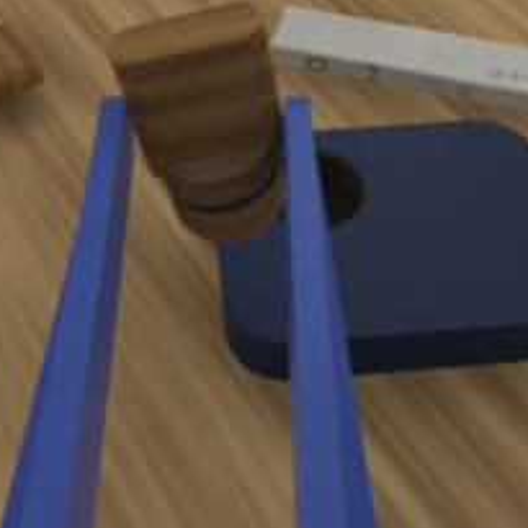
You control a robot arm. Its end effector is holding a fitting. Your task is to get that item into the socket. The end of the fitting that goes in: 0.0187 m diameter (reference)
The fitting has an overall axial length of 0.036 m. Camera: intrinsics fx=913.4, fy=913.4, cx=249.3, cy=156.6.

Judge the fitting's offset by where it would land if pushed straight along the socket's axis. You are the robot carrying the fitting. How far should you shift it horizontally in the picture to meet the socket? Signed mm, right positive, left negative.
+15.1 mm

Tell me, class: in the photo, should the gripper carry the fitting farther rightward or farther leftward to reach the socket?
It should carry it farther rightward.

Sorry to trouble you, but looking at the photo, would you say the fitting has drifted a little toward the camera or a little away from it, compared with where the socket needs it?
toward

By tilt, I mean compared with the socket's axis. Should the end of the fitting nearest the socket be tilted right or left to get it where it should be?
left
